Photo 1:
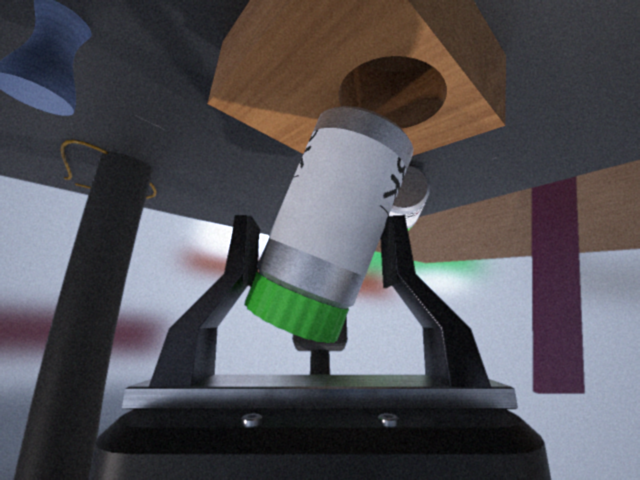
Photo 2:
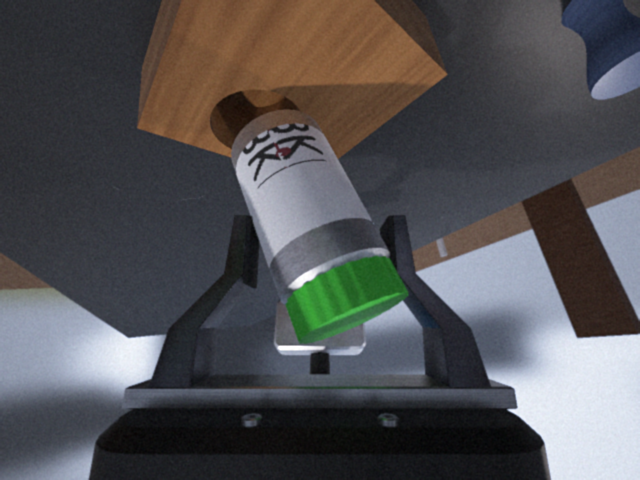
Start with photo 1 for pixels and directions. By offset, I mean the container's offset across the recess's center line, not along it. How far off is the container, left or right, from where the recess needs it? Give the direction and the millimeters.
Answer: 7.7 mm left
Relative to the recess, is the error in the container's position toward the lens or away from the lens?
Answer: Away from the lens
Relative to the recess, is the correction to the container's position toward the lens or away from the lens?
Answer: Toward the lens
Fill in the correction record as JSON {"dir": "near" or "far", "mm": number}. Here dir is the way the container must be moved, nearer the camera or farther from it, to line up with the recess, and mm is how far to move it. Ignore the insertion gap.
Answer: {"dir": "near", "mm": 2.3}
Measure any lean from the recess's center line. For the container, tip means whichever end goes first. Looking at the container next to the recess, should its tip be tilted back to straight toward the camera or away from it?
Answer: Its tip should be tilted back away from the camera.
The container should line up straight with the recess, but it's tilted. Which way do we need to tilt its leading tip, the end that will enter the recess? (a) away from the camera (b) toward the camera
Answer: a
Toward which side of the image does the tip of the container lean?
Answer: Right
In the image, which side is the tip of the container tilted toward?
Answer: Right
